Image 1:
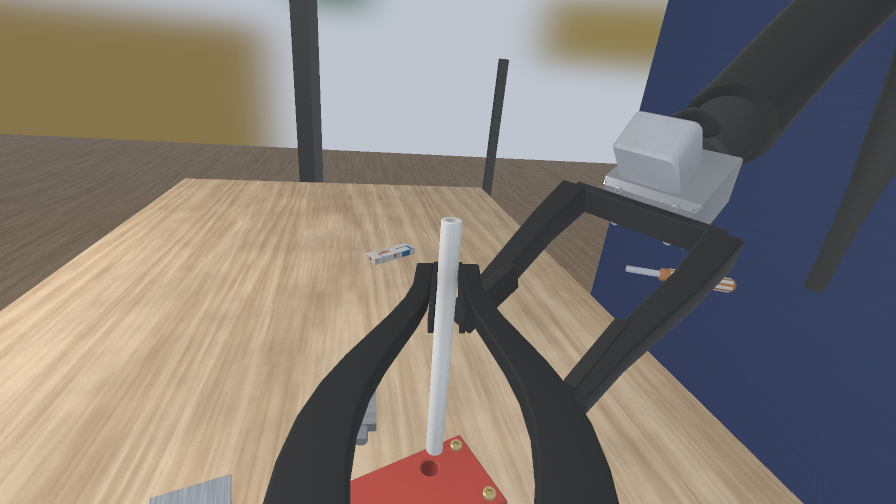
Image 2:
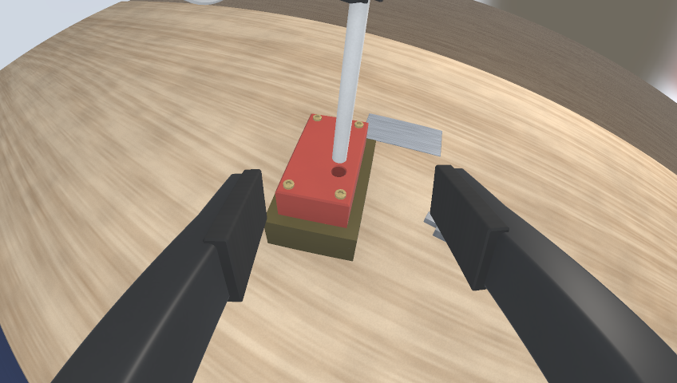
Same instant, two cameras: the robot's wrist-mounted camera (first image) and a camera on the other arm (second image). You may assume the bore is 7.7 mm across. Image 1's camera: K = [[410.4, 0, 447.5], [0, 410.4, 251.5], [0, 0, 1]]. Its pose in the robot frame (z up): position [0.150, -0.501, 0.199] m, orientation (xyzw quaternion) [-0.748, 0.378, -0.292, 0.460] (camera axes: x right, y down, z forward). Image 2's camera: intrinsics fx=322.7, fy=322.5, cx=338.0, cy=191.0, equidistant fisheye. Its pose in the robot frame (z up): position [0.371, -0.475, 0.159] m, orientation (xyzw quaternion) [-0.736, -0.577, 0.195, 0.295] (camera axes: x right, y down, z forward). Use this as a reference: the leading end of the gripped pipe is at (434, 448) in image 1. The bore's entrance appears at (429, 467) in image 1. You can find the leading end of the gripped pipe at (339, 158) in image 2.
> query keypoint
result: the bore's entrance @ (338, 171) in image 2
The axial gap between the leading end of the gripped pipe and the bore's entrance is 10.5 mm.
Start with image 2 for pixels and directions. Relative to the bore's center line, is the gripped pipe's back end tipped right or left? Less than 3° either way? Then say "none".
none

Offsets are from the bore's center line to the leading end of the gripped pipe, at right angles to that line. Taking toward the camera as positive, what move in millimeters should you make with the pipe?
-1.4 mm

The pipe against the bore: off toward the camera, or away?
toward the camera
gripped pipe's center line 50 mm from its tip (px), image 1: (441, 350)
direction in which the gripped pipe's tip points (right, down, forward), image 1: [-0.07, 0.92, 0.38]
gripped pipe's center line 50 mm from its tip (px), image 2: (351, 67)
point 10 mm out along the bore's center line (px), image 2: (339, 156)
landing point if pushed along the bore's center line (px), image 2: (338, 173)
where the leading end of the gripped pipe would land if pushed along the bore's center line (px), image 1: (432, 465)

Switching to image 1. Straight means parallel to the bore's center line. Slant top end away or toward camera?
toward

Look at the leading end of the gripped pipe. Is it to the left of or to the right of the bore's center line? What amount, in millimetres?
right, 1.1 mm
